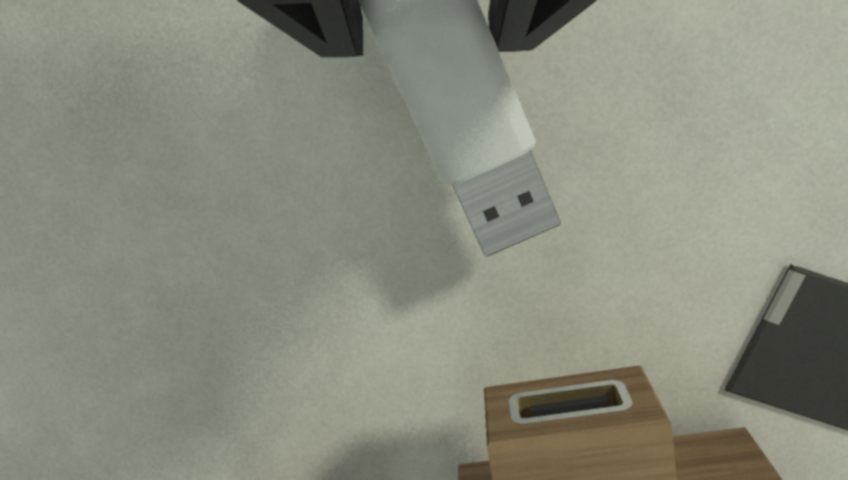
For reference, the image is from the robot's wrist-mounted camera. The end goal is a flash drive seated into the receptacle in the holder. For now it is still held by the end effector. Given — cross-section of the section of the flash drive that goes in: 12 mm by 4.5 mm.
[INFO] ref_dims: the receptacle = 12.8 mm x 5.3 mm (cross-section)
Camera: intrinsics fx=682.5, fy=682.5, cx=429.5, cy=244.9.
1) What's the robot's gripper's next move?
Tilt the flash drive's rear end 14 degrees to the right, pivoting on its tip. Roll it 3 degrees clockwise, as seen from its rear end. Move the flash drive 3 mm to the right and 20 mm nearer to the camera. Then guide it straight in.
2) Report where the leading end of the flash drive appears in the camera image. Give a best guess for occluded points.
[521, 237]
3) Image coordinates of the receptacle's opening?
[568, 401]
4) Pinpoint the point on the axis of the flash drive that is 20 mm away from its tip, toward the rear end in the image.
[466, 112]
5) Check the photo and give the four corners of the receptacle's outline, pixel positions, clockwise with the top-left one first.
[516, 397], [615, 384], [624, 405], [520, 419]
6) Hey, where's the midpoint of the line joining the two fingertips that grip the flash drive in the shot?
[426, 34]
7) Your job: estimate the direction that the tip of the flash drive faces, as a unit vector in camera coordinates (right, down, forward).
[0.42, 0.87, 0.25]
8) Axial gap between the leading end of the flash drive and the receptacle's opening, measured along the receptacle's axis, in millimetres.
16 mm
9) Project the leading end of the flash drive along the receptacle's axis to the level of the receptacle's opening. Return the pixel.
[536, 336]
